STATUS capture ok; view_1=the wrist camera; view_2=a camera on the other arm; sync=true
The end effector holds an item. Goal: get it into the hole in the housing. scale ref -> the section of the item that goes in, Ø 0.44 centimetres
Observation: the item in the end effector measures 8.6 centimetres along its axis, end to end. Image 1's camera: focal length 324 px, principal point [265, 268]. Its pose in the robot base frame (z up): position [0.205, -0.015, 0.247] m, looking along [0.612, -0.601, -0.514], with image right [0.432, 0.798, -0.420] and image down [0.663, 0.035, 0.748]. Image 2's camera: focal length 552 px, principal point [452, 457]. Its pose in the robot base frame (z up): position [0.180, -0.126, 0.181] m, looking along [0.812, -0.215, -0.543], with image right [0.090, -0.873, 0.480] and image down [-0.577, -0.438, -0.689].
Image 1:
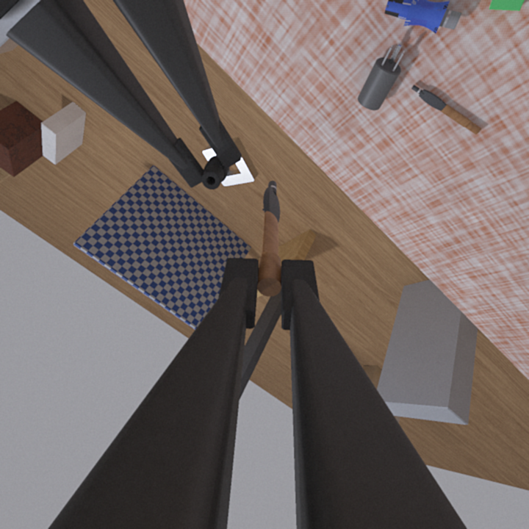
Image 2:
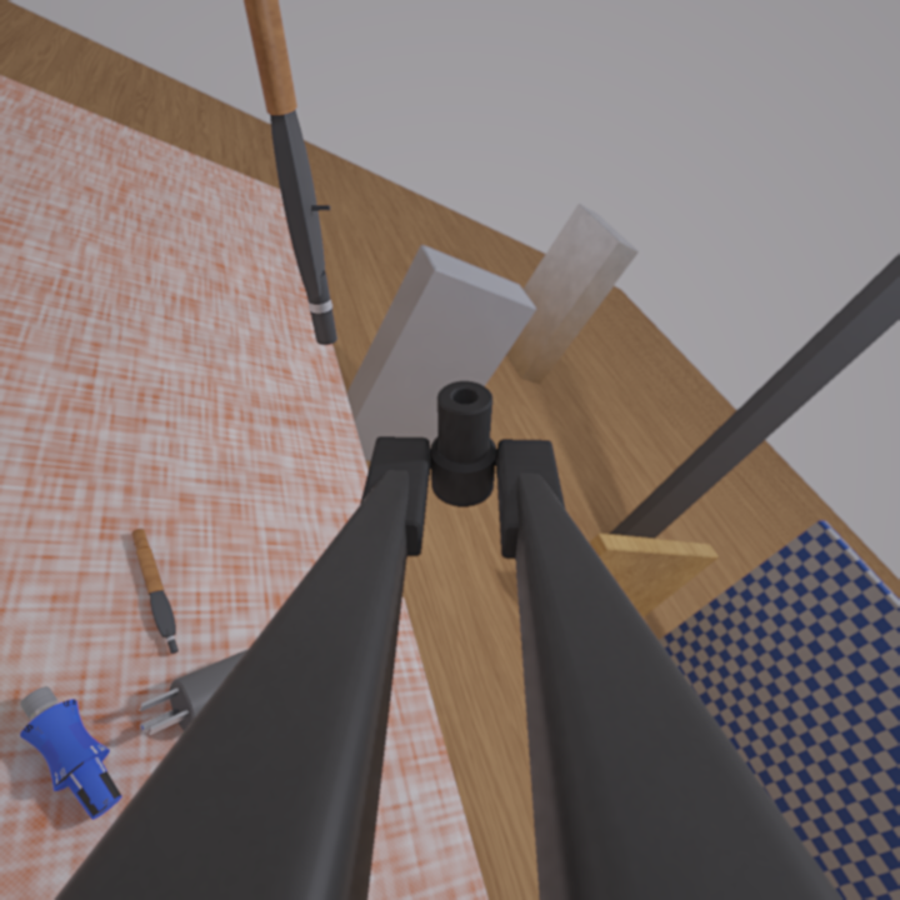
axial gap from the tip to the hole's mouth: 0.7 mm
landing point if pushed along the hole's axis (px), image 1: [272, 183]
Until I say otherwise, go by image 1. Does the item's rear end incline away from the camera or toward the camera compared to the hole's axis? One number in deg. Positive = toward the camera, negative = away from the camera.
1
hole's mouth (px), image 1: [210, 180]
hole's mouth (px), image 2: [465, 395]
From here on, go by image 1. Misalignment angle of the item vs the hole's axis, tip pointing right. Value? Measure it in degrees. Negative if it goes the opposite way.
-1
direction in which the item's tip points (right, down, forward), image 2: [0.02, 0.74, 0.67]
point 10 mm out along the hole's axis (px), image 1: [207, 188]
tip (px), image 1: [272, 184]
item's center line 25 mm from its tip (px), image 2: [302, 213]
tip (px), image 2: [326, 340]
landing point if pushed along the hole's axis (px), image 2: [327, 343]
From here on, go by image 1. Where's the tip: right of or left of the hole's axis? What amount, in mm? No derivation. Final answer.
31.5 mm right
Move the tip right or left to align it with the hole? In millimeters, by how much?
31.5 mm left
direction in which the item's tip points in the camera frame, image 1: [0.03, -0.59, 0.81]
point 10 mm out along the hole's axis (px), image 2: [466, 347]
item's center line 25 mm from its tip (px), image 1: [271, 204]
